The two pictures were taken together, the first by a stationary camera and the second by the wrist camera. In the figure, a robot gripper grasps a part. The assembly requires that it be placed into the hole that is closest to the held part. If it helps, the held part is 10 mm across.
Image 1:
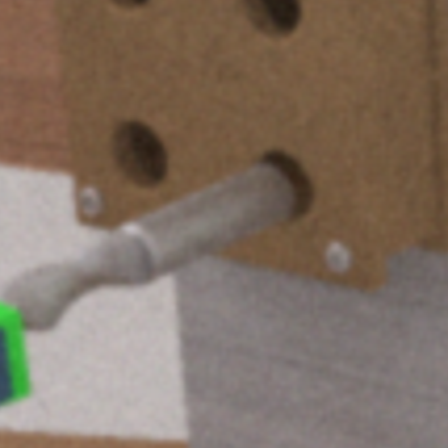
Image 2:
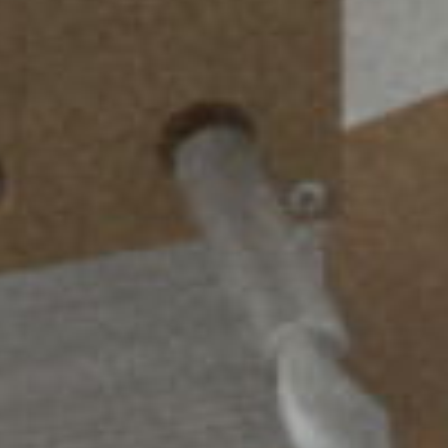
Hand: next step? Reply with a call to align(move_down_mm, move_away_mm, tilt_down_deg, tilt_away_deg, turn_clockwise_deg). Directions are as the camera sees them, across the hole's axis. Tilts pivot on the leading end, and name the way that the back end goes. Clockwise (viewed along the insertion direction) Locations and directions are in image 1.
align(0.2, 0.1, -1, 6, 0)
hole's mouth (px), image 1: (282, 188)
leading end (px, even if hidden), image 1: (271, 191)
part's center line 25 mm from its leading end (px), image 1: (187, 230)
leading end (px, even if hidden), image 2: (211, 156)
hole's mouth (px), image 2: (208, 145)
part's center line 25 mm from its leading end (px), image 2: (265, 270)
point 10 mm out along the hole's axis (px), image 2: (220, 190)
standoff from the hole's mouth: 0.3 cm
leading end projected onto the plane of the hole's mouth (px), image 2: (208, 143)
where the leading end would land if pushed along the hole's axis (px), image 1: (282, 187)

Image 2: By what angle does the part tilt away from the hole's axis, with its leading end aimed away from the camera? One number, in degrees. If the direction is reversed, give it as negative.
+1
